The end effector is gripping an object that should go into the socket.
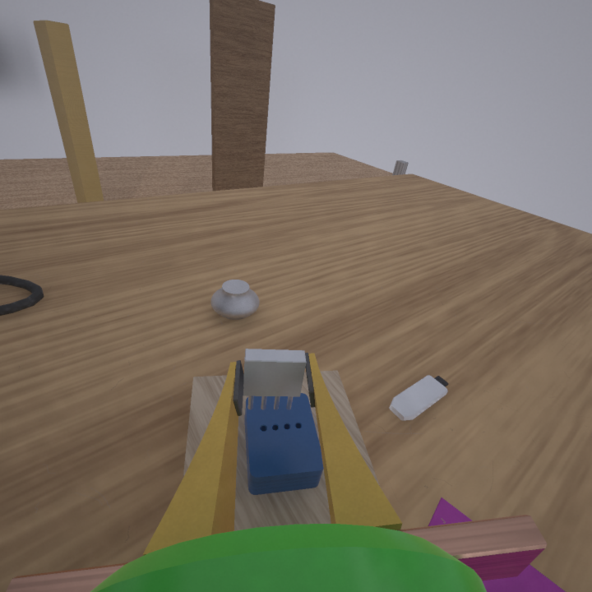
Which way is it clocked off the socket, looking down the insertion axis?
Clockwise
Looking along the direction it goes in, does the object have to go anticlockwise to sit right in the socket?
Yes
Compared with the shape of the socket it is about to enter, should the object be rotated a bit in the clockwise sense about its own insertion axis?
No
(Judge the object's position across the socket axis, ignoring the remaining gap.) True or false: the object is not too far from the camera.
True
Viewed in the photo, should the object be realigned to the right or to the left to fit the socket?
Right
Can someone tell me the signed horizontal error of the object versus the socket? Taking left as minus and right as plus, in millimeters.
-5.8 mm
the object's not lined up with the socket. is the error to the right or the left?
to the left
